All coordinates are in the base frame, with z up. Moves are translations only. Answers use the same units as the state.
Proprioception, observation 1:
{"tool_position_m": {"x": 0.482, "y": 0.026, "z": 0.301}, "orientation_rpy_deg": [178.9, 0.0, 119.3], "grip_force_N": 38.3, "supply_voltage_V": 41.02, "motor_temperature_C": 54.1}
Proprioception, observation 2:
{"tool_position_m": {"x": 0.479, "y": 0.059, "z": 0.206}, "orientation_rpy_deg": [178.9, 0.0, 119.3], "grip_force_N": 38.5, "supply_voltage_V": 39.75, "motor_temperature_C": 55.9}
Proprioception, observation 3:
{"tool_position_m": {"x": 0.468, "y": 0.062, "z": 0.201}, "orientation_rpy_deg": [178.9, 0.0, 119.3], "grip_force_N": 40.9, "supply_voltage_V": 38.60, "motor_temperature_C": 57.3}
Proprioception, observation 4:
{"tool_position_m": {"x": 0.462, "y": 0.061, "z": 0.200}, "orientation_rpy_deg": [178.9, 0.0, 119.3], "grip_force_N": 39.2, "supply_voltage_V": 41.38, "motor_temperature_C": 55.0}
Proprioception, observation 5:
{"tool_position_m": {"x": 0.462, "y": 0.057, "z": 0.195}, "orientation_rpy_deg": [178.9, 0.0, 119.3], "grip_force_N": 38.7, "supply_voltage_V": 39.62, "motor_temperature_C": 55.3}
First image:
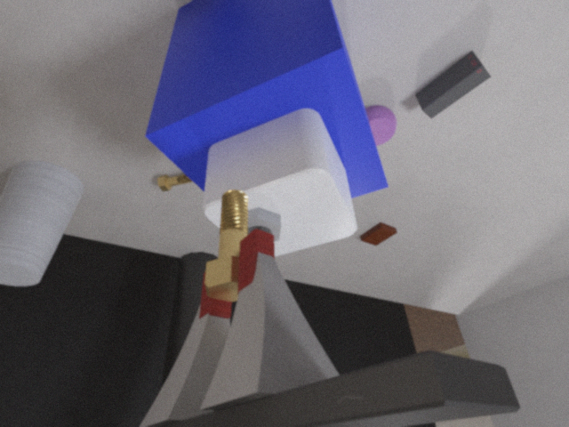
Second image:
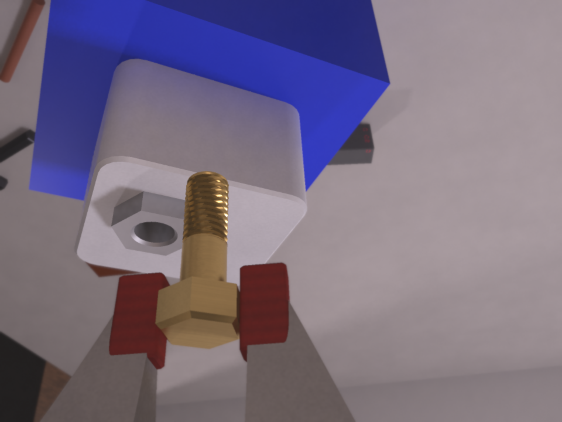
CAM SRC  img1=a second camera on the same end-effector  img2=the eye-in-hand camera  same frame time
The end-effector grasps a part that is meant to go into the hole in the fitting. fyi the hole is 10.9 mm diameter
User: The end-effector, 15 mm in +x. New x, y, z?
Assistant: {"x": 0.477, "y": 0.057, "z": 0.195}
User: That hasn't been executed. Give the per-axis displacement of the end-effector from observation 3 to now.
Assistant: {"x": -0.006, "y": -0.005, "z": -0.006}
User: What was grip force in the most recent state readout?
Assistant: 38.7 N
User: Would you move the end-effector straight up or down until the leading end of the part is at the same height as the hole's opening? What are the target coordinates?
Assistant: {"x": 0.462, "y": 0.057, "z": 0.193}
